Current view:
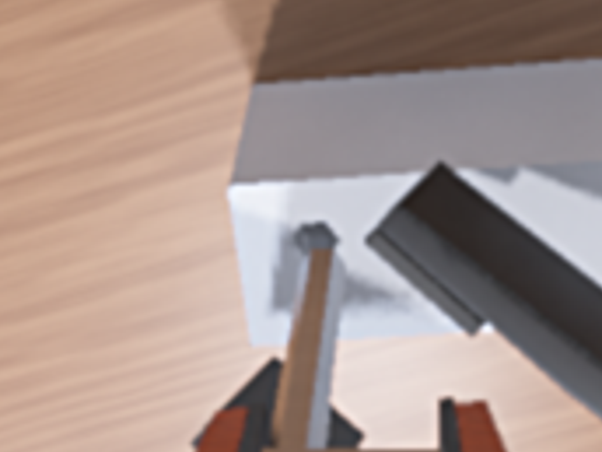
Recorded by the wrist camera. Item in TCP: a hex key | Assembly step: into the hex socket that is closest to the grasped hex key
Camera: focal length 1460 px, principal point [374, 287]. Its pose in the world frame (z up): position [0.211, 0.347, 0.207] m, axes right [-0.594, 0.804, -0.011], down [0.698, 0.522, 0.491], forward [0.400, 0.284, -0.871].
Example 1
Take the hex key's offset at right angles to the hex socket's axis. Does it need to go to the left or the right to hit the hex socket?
left
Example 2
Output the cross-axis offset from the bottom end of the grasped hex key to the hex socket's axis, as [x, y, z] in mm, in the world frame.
[3.4, 0.6, 0.0]
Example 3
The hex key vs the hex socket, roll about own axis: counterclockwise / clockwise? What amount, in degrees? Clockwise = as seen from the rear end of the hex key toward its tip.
2 deg clockwise
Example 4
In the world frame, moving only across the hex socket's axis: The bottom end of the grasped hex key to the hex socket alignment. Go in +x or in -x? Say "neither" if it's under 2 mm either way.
+x
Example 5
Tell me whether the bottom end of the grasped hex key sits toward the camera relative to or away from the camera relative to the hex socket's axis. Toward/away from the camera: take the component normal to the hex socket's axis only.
toward
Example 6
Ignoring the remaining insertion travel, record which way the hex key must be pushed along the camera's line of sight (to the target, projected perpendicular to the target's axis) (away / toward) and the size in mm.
Away, 3 mm
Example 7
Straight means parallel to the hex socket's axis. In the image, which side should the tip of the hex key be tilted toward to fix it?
Left
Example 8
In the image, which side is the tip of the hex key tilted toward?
Right
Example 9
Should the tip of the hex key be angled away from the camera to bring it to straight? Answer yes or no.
yes
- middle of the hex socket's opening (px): [316, 241]
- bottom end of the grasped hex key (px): [323, 264]
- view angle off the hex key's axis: 31 deg
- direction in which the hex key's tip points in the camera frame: [0.04, -0.52, 0.85]
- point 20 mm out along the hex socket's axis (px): [308, 319]
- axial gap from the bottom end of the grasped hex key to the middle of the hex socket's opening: 12 mm
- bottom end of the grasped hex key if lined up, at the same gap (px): [311, 286]
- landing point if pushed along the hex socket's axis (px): [327, 221]
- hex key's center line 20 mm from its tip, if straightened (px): [316, 349]
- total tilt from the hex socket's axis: 3 deg
